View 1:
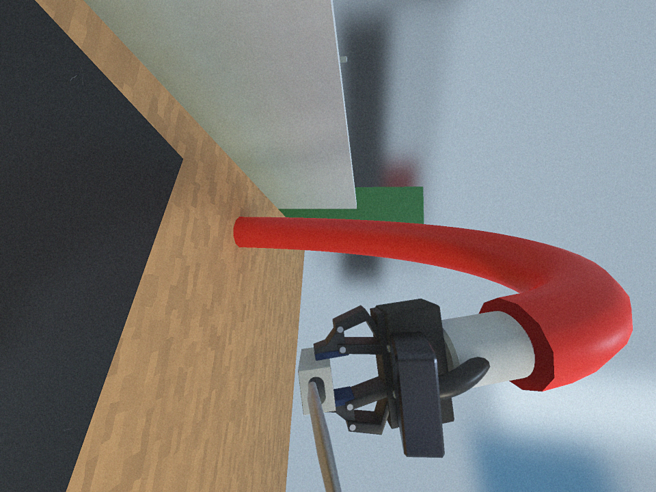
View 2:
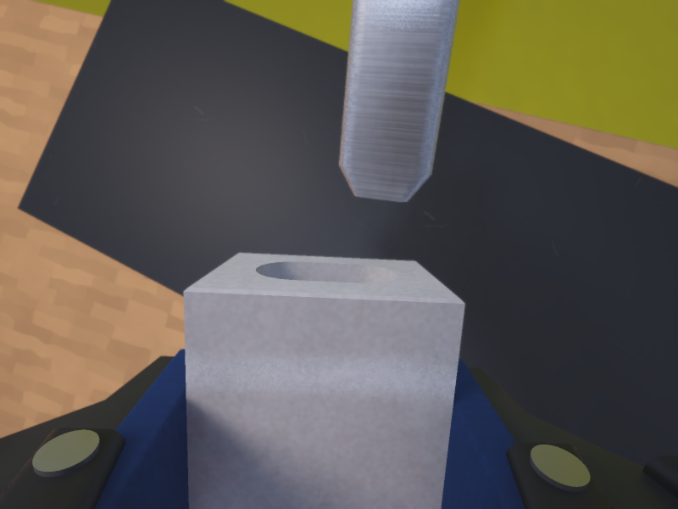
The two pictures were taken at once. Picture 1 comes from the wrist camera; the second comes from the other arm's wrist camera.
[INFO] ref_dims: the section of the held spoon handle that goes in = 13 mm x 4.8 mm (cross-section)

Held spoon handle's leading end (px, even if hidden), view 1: [311, 389]
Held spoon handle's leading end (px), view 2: [380, 198]
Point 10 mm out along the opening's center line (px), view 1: [316, 399]
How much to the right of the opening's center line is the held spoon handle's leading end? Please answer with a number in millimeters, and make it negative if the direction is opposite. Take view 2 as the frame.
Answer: 6.9
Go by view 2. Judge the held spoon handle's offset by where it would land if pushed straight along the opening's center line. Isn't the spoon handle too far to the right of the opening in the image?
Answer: Yes
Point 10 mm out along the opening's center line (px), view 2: [330, 198]
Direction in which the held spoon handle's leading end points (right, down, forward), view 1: [-0.16, 0.06, 0.99]
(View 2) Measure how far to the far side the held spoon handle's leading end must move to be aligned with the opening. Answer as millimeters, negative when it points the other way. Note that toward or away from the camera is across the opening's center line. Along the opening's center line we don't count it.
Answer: -3.3
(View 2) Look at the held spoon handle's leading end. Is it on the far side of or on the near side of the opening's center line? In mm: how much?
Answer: 3.3 mm to the far side
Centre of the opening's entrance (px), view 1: [316, 391]
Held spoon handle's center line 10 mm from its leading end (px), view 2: [389, 123]
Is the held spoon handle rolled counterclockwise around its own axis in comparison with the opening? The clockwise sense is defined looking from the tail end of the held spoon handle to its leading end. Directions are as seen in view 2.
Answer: No
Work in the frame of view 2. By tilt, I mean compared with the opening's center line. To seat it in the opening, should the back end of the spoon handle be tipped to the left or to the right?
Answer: left
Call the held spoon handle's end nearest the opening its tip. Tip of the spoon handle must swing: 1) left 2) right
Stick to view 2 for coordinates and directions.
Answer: 2
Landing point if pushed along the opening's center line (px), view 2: [375, 269]
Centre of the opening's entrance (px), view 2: [327, 271]
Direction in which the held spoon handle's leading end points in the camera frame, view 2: [-0.09, 0.95, 0.31]
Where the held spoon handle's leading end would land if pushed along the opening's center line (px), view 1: [311, 381]
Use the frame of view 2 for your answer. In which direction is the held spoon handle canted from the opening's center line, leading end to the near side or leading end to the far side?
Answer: Far side
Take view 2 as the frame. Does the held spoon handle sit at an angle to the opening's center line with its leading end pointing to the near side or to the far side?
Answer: Far side
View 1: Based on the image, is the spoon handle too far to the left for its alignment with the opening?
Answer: Yes
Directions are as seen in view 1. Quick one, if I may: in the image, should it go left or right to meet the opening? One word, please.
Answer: right
